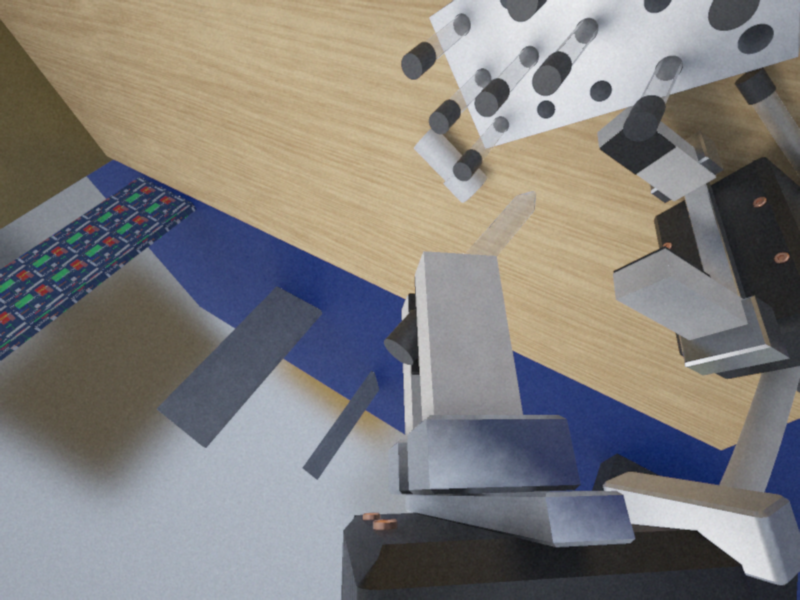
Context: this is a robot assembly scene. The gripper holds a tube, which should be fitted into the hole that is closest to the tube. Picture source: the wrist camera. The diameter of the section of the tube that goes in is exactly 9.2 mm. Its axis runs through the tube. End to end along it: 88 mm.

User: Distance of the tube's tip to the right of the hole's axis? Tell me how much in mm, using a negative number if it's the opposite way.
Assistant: -1.9
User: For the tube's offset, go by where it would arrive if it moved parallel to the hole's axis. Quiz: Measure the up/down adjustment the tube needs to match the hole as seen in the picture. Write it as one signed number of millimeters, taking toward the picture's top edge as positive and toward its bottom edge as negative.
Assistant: +7.0 mm
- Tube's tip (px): (533, 193)
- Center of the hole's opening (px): (600, 91)
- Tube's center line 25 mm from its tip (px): (502, 229)
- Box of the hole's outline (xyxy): [589, 80, 612, 102]
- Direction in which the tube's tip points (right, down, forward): [0.61, -0.66, 0.44]
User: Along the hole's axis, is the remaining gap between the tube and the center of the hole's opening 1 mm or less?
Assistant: No
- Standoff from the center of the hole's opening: 74.6 mm
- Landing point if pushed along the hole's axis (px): (590, 104)
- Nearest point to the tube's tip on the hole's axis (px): (543, 180)
